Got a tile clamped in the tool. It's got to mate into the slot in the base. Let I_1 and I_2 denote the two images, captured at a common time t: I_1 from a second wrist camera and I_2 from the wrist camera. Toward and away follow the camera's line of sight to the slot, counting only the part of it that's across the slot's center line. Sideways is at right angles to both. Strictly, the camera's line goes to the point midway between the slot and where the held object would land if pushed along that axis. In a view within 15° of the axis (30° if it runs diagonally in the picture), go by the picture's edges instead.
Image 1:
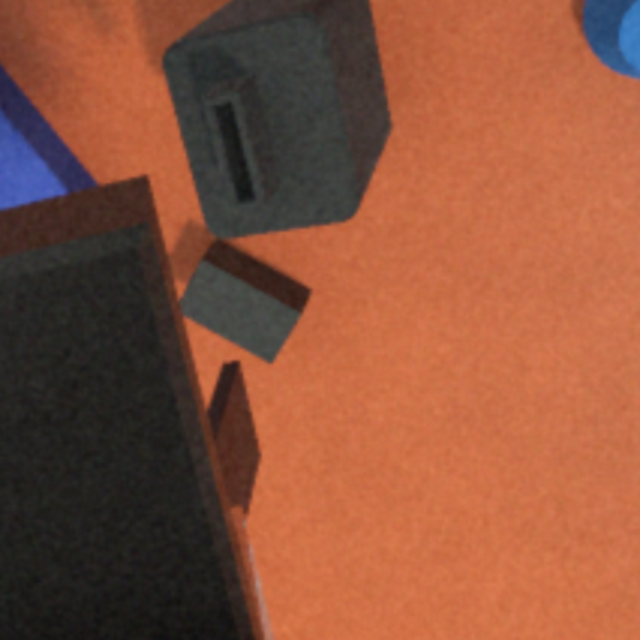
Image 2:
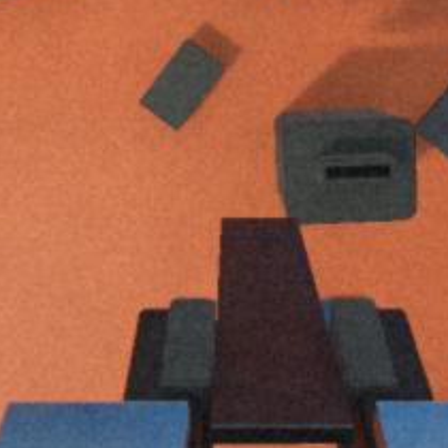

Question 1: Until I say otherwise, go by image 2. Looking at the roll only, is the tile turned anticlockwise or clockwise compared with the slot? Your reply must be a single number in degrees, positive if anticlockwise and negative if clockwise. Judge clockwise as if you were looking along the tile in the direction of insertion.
-2
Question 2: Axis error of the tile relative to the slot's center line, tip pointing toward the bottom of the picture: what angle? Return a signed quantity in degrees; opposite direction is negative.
-6
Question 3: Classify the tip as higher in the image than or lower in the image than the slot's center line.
lower
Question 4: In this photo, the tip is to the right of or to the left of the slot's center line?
left
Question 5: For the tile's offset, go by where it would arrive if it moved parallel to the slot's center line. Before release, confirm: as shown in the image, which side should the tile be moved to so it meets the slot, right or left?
Right
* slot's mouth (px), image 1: [233, 153]
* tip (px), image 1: [242, 409]
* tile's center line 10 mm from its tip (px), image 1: [231, 449]
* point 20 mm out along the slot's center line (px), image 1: [197, 199]
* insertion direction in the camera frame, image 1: [0.34, -0.48, 0.81]
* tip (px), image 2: [259, 222]
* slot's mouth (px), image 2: [358, 171]
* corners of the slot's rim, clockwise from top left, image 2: [327, 167], [390, 164], [390, 176], [327, 178]
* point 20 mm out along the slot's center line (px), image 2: [374, 185]
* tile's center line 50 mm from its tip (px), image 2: [273, 350]
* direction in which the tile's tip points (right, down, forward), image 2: [-0.01, -0.19, 0.98]
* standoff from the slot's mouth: 34 mm
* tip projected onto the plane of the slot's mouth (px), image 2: [254, 191]
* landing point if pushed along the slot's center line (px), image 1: [293, 300]
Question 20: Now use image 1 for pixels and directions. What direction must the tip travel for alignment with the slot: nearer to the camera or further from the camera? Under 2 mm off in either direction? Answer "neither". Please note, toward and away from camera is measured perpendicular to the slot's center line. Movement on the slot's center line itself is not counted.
nearer
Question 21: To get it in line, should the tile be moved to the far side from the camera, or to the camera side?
To the camera side, 17 mm.
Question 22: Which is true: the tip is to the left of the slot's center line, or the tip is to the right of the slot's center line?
right
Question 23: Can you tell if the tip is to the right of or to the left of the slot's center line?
right
